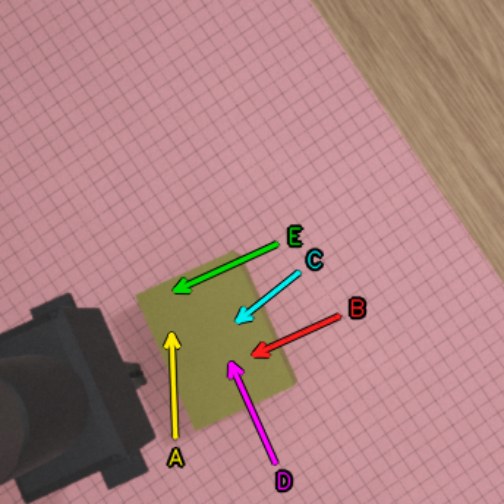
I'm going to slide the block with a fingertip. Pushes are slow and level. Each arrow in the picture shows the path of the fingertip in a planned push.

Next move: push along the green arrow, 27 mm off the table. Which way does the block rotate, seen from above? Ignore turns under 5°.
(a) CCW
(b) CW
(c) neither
a
